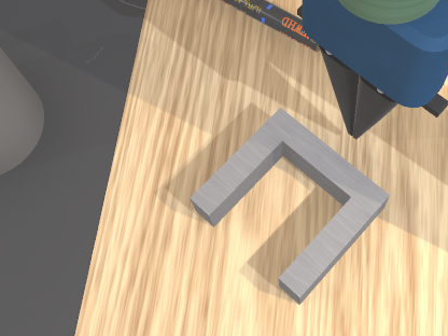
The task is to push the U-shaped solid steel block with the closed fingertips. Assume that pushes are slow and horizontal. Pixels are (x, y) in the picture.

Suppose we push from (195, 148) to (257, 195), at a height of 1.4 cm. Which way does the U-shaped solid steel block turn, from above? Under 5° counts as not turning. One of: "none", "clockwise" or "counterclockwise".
counterclockwise
